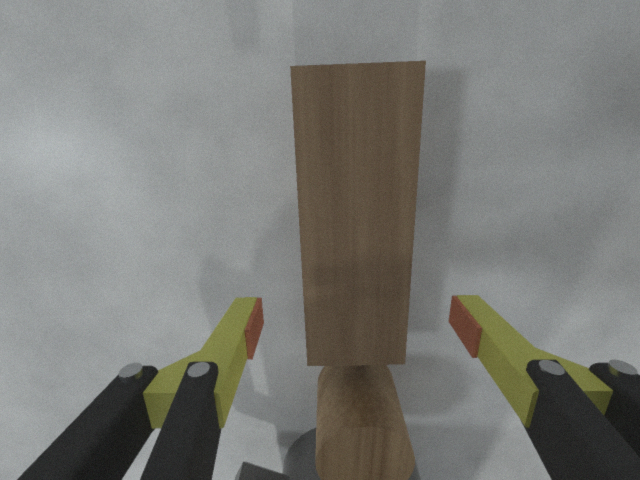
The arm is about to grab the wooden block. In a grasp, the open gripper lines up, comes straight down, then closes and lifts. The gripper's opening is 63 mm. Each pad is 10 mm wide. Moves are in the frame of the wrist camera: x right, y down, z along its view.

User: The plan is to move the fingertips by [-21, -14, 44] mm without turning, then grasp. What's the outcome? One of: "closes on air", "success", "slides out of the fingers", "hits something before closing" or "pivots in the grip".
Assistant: hits something before closing
